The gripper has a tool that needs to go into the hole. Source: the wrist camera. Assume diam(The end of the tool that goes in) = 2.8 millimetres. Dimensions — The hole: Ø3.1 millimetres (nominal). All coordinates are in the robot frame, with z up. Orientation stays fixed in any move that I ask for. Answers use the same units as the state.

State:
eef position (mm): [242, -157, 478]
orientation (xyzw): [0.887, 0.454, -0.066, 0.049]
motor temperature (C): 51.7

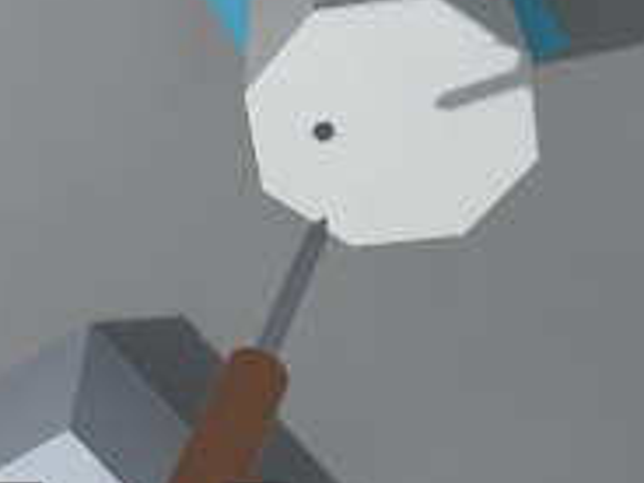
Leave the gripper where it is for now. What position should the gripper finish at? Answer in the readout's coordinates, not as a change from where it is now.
[242, -157, 478]
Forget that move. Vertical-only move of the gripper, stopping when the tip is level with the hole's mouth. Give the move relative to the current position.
[0, 0, -23]
